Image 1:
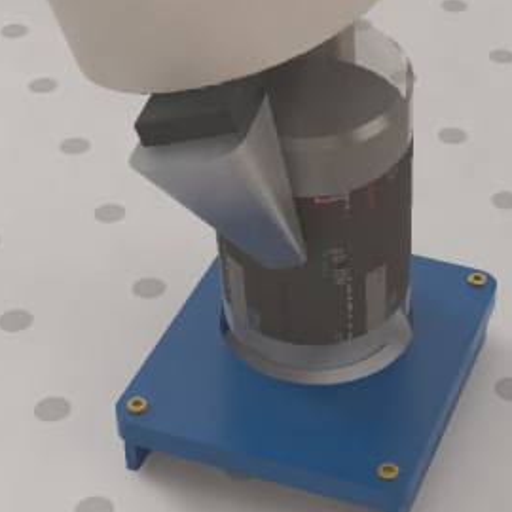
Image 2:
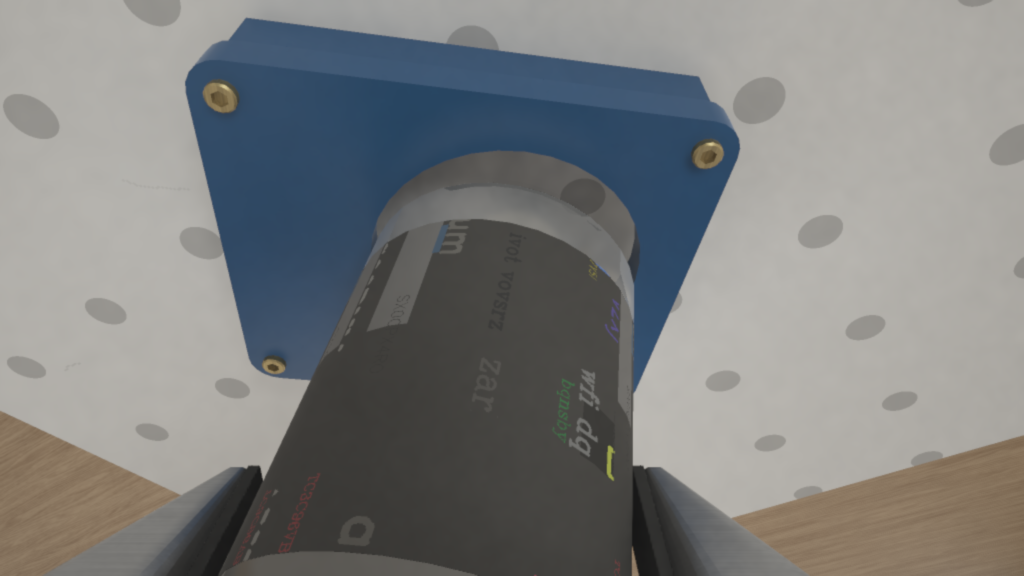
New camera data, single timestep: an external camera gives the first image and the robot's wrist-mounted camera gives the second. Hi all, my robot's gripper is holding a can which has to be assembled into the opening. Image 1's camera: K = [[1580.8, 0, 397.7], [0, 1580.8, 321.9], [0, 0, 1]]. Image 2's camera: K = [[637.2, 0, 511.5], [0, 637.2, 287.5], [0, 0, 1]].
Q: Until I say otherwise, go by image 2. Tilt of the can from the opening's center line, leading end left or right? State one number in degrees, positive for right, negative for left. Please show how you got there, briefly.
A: Leading end at (502, 285)
50 mm back along its center line: (441, 553)
If it were straight, that would be at (498, 558)
The difference has a component of 56.7 px left
At about 7.9 px/mm, that's 56.7 / 7.9 = 7.2 mm
Its rear end leans asin(7.2 / 50) = 8° that way, so its leading end points right
=> 8
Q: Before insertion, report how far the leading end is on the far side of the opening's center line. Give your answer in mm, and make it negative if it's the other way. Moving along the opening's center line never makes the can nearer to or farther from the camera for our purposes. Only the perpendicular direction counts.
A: 0.0
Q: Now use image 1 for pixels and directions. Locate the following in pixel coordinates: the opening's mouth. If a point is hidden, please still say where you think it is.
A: (317, 318)
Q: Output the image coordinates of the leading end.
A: (317, 304)
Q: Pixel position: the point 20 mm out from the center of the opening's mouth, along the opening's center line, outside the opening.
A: (318, 257)
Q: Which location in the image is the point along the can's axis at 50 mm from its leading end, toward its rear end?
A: (310, 160)
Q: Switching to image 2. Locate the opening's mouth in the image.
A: (505, 266)
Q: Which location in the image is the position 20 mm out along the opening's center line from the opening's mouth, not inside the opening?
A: (504, 346)
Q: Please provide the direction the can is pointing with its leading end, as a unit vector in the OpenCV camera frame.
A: [0.14, -0.68, 0.72]
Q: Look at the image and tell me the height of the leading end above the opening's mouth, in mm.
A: 5.2 mm
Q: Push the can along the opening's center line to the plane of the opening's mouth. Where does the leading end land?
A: (502, 266)
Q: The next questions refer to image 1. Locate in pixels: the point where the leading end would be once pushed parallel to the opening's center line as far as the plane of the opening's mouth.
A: (317, 319)
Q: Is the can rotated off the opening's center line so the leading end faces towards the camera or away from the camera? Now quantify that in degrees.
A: Away, 8 deg
